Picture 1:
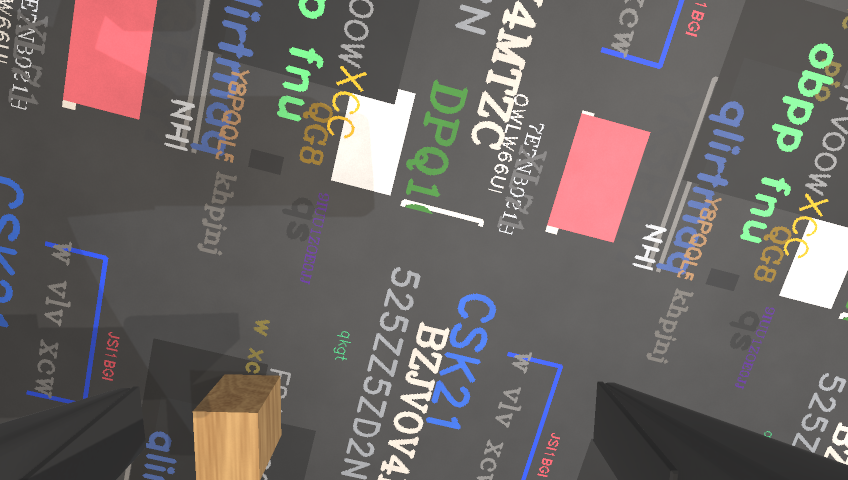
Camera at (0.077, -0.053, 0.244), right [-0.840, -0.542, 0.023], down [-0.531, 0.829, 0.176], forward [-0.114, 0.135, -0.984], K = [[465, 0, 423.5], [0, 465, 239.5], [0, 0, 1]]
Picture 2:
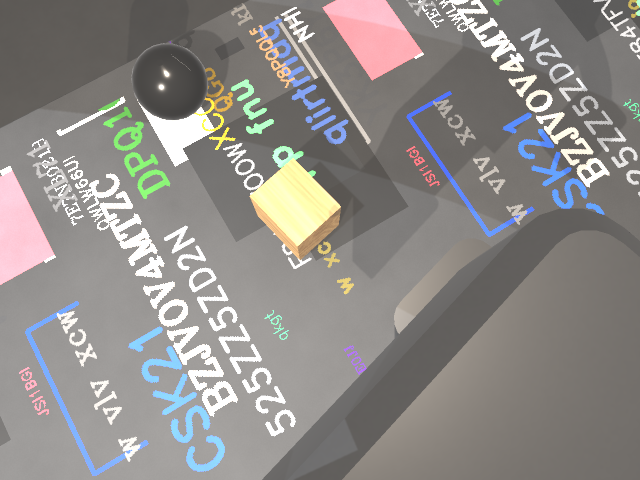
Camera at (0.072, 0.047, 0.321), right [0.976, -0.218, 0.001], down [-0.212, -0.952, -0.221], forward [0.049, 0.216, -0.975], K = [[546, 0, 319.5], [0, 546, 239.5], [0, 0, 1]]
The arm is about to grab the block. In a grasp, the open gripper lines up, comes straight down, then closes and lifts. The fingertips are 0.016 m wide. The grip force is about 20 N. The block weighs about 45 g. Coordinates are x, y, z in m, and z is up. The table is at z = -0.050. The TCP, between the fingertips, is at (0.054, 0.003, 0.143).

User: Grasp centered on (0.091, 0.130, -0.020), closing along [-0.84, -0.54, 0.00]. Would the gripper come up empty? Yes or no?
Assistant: No
